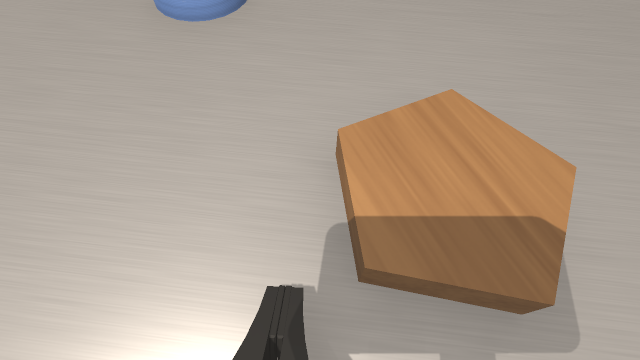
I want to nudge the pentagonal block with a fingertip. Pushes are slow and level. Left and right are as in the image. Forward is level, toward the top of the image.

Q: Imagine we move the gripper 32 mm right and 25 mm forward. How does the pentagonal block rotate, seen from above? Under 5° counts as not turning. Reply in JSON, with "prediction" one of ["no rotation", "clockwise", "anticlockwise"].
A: {"prediction": "no rotation"}

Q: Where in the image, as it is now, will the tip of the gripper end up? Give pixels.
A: (381, 223)

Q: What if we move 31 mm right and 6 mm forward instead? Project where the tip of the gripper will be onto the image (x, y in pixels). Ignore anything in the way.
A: (384, 277)
